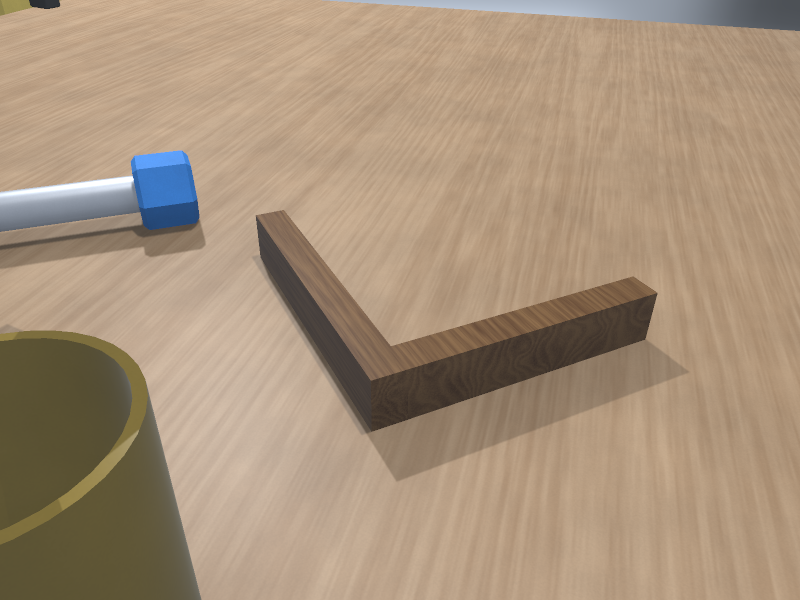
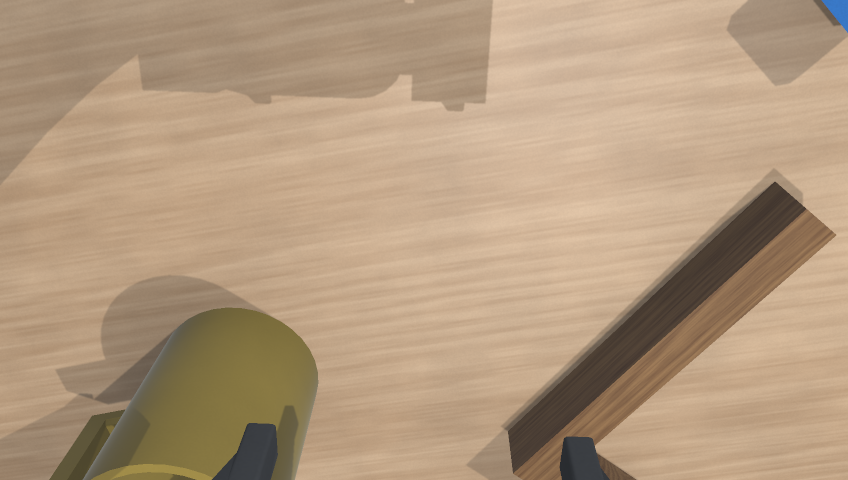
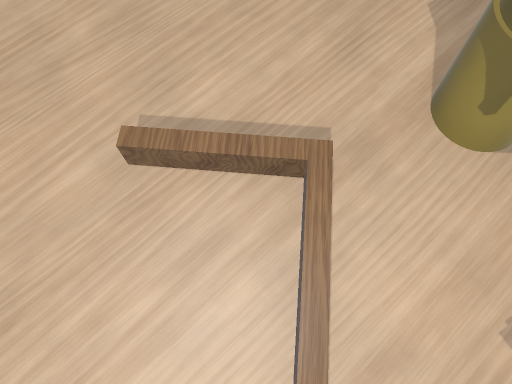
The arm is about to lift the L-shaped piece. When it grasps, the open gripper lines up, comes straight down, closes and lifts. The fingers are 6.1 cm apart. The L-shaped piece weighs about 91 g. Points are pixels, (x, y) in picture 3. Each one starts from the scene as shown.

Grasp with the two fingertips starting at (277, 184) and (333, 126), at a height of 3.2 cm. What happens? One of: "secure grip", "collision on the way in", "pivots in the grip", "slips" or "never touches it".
never touches it

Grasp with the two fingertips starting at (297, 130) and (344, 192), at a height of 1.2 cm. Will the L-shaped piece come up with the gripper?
No.

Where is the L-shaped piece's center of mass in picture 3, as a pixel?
(266, 207)
